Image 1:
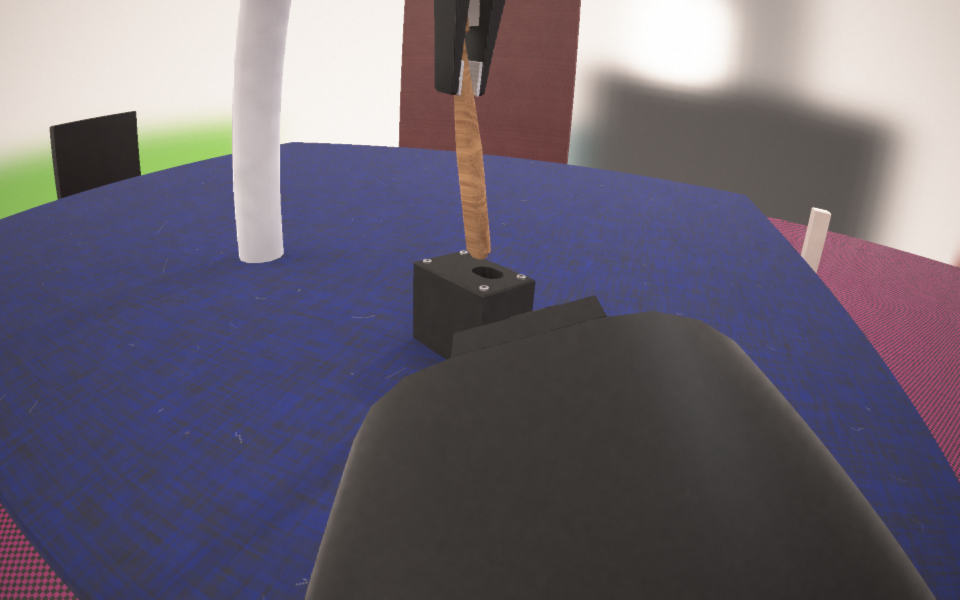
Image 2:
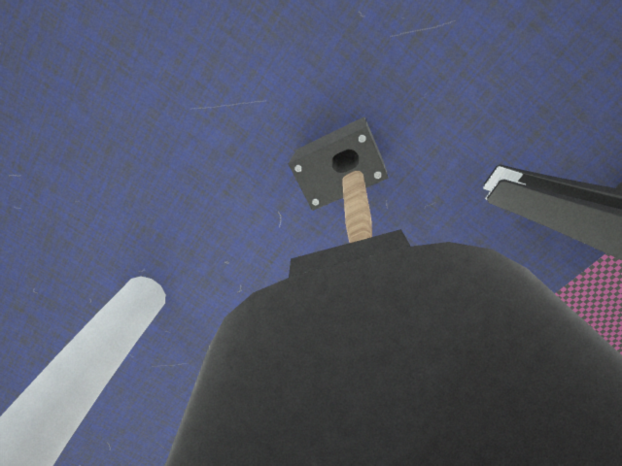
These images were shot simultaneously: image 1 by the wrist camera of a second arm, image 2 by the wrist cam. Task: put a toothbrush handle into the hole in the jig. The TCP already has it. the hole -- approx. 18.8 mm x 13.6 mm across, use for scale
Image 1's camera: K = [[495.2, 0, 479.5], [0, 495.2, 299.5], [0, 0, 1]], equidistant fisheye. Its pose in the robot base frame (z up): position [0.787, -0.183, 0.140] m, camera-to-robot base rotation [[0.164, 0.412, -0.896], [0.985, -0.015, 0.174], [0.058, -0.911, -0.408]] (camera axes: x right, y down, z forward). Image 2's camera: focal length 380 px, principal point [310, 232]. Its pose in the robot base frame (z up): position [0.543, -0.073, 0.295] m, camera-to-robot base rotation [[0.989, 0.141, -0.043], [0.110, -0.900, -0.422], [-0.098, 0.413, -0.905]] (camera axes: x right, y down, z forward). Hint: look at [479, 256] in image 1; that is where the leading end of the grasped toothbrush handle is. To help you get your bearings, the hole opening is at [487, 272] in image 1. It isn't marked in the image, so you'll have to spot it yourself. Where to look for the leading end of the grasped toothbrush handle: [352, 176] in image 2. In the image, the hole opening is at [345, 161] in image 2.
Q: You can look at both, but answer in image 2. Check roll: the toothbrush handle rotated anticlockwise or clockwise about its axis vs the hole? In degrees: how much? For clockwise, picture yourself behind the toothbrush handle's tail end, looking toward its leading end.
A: 4° anticlockwise
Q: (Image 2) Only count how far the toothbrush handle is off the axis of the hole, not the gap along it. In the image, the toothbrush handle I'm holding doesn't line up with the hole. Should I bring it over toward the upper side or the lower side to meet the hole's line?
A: upper
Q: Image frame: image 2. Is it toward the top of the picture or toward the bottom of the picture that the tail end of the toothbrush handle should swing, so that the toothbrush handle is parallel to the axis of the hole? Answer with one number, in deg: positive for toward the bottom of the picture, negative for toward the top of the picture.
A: -10
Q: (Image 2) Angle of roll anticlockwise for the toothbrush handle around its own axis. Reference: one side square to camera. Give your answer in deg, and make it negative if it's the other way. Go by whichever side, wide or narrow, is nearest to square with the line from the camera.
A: 20
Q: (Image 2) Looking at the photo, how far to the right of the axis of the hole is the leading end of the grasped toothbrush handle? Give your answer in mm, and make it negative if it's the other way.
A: 5
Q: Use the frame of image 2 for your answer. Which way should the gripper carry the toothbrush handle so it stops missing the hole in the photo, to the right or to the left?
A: It should carry it to the left.
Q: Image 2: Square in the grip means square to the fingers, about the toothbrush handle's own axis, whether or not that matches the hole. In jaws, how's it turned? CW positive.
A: -13°
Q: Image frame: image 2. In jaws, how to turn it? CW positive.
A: +13°
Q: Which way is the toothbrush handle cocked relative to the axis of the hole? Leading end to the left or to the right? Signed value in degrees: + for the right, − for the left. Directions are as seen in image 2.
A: -4
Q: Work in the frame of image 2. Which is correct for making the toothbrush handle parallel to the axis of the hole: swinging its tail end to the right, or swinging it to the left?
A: Left
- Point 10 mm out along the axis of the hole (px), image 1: [489, 254]
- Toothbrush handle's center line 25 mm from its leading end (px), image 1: [474, 210]
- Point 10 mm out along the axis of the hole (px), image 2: [344, 165]
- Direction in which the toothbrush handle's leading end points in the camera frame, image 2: [0.03, -0.56, 0.83]
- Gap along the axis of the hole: 11 mm
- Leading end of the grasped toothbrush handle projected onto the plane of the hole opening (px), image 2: [352, 171]
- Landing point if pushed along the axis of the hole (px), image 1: [478, 276]
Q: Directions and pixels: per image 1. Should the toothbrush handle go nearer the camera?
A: No
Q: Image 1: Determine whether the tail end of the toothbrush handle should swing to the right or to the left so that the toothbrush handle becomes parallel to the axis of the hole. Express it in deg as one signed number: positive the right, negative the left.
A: 8
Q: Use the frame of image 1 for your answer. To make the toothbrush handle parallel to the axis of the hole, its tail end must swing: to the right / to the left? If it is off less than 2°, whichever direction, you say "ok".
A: Right
